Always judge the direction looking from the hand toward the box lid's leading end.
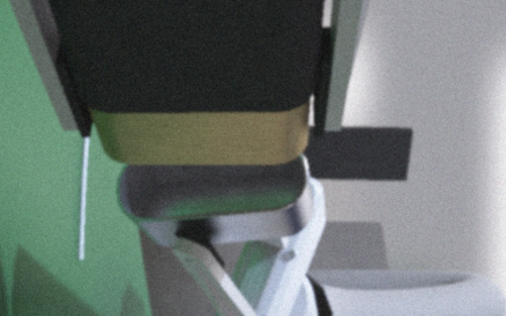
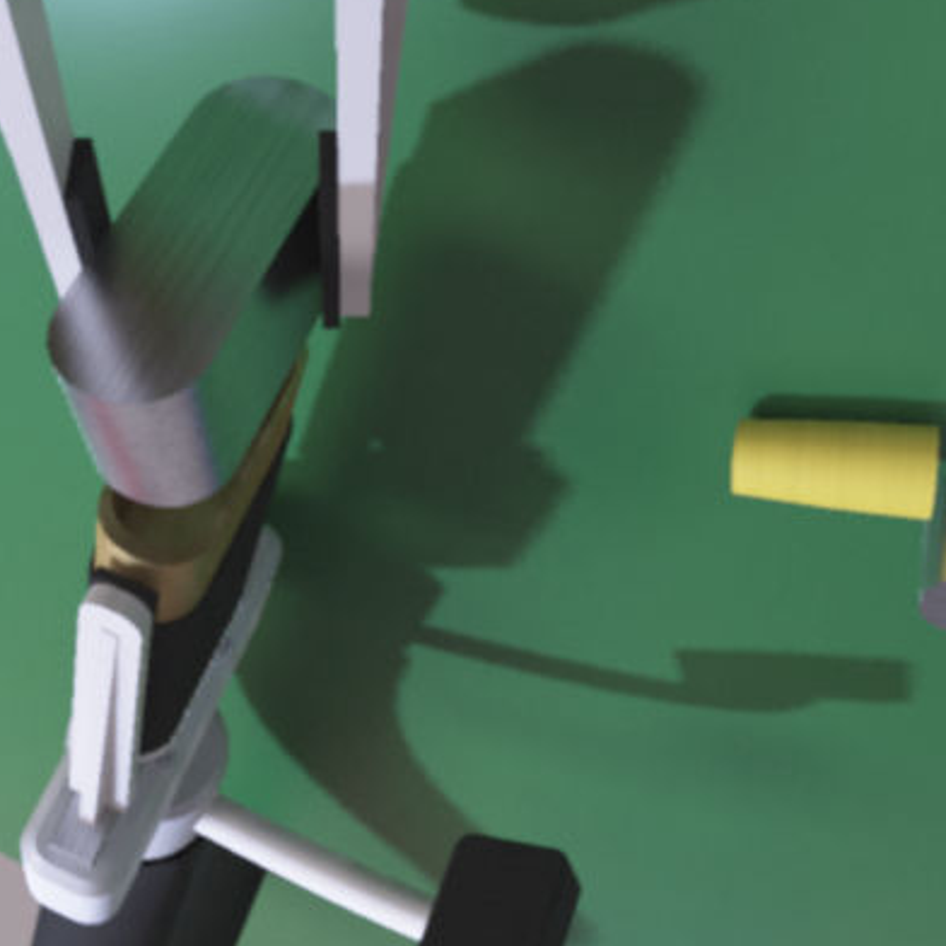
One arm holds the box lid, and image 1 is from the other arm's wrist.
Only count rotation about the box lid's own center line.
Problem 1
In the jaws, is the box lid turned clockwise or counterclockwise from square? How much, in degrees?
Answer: Clockwise, 25°
